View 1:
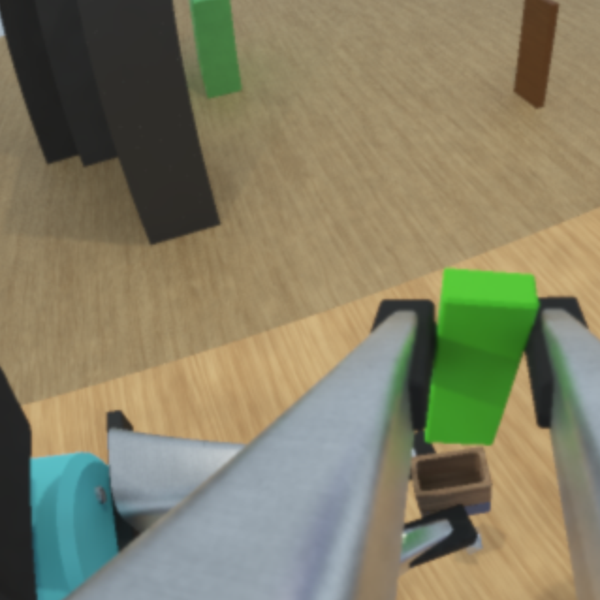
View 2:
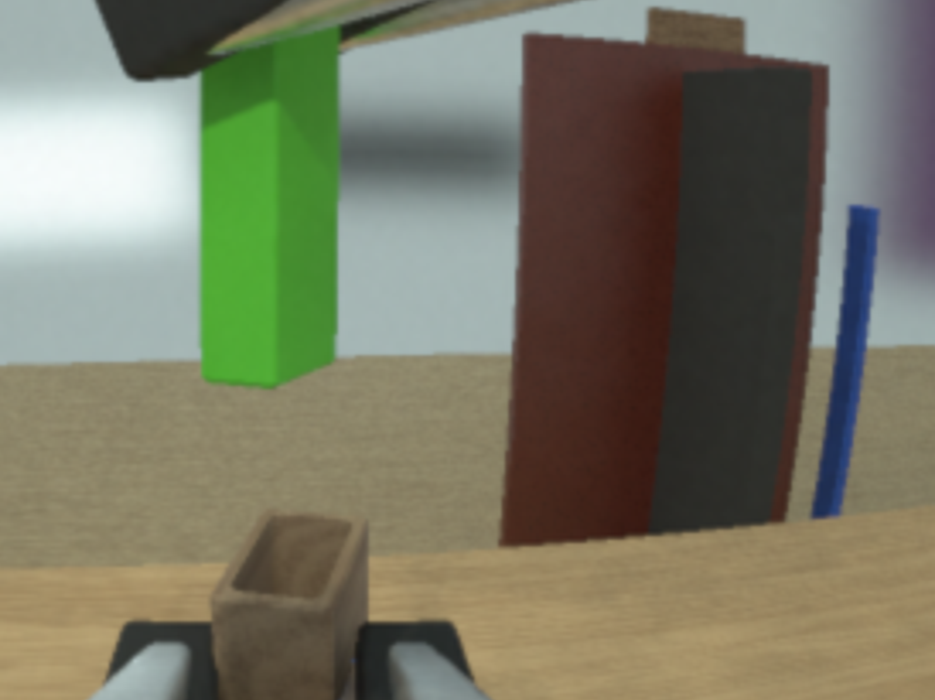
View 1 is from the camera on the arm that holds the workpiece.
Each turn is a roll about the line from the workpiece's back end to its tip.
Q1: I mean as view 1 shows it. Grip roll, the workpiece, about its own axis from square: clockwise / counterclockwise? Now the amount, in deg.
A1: 0°
